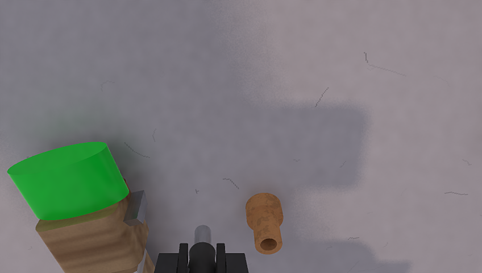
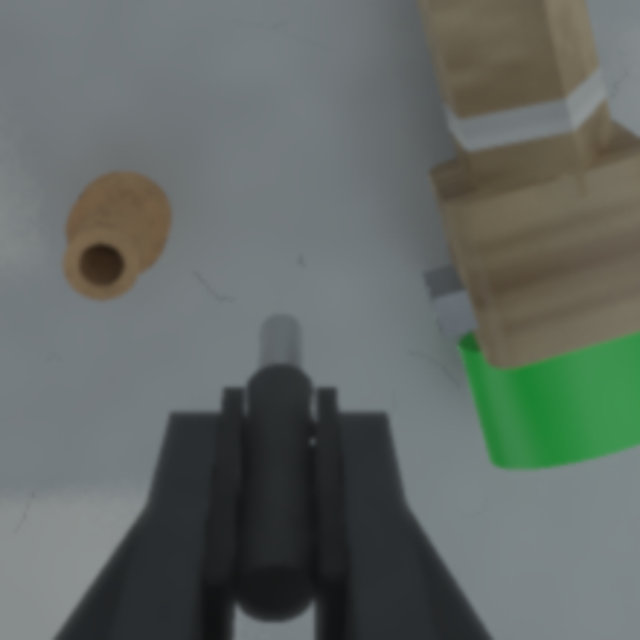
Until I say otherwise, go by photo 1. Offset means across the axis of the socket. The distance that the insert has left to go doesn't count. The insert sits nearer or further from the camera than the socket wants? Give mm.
Nearer, 9.4 mm.

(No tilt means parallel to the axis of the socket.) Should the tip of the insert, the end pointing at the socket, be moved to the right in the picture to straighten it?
Yes

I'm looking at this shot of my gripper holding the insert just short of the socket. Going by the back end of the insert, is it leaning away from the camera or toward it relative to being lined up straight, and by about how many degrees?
Toward the camera, 11°

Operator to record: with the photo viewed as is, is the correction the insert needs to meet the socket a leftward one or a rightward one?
Rightward

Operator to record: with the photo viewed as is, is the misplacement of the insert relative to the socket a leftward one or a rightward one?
Leftward
